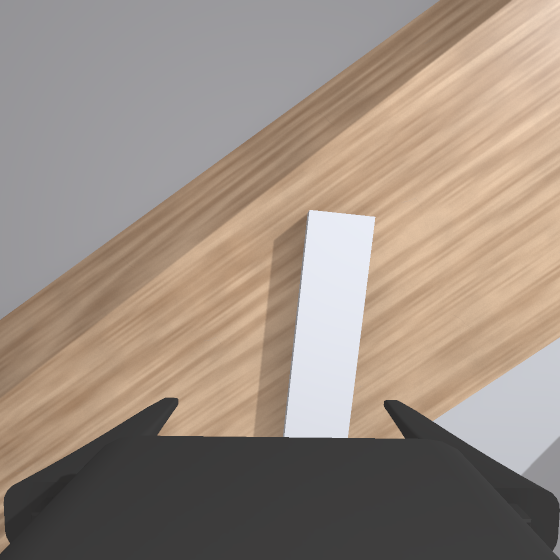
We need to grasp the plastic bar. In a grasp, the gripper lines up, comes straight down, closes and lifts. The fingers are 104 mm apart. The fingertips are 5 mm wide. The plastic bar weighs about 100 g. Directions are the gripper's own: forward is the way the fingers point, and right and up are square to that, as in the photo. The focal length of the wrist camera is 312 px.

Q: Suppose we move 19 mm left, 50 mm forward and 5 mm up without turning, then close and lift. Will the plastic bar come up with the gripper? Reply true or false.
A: false
